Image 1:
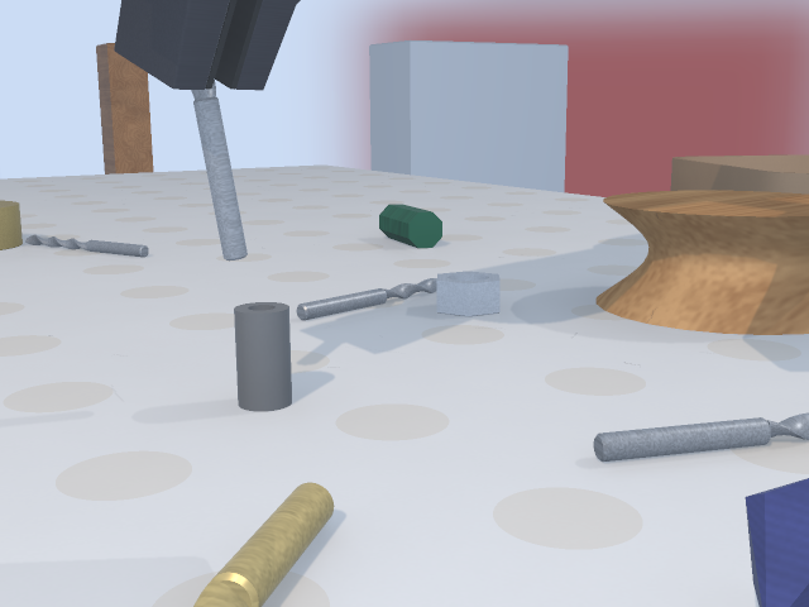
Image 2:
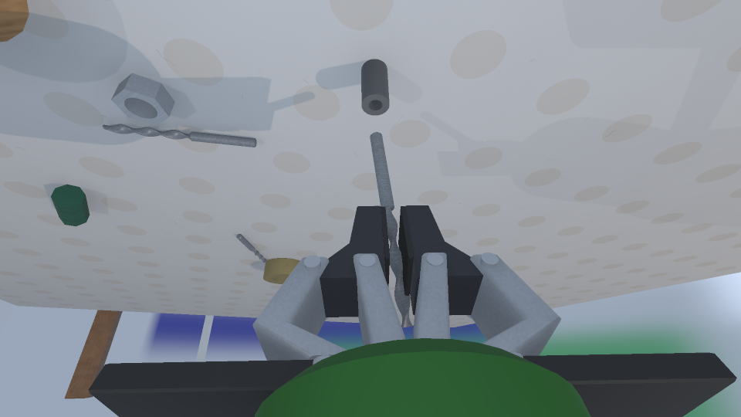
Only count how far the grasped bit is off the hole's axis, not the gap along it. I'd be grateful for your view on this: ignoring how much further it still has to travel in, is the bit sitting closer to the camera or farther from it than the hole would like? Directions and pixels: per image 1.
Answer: farther
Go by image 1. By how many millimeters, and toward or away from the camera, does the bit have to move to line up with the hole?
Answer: 5 mm toward the camera.
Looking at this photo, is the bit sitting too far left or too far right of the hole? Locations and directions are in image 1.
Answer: It's sitting too far left.
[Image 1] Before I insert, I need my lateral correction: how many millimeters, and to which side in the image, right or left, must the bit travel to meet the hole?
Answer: 5 mm, right
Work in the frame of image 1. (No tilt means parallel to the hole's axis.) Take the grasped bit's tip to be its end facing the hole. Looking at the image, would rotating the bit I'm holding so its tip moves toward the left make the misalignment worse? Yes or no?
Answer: No
